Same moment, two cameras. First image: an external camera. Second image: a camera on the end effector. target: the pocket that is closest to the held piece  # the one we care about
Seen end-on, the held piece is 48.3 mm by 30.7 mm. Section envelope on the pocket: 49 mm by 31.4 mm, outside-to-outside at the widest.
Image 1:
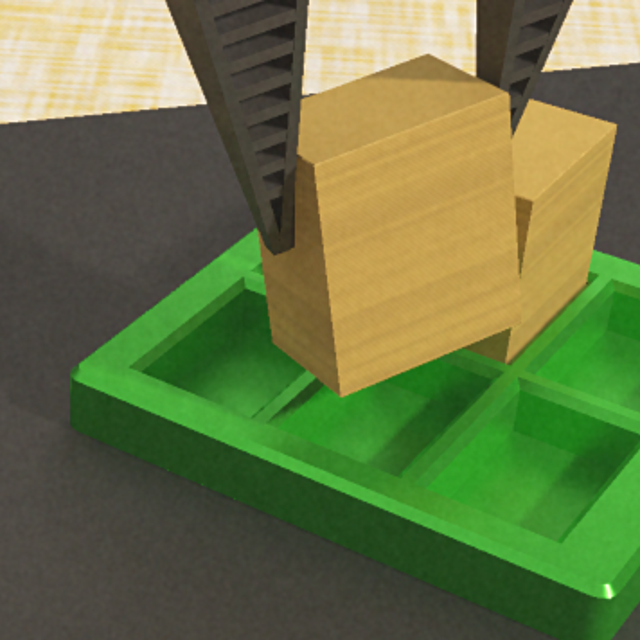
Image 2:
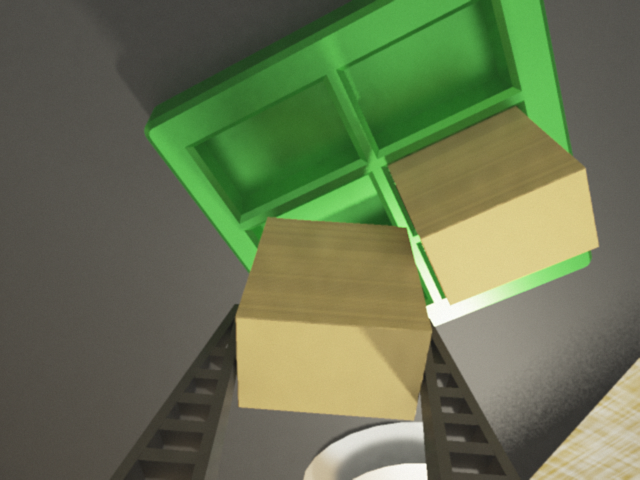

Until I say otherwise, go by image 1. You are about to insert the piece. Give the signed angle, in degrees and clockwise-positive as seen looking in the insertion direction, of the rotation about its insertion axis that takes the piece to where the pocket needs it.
-29°
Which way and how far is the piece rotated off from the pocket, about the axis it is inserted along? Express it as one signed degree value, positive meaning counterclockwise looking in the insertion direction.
-29°
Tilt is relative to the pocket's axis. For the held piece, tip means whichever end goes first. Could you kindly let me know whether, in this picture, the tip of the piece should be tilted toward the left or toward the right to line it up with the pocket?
The tip should be tilted toward the left.
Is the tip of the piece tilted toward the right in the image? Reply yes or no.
yes
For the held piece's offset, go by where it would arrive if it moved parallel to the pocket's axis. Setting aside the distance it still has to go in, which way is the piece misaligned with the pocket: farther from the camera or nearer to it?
Farther
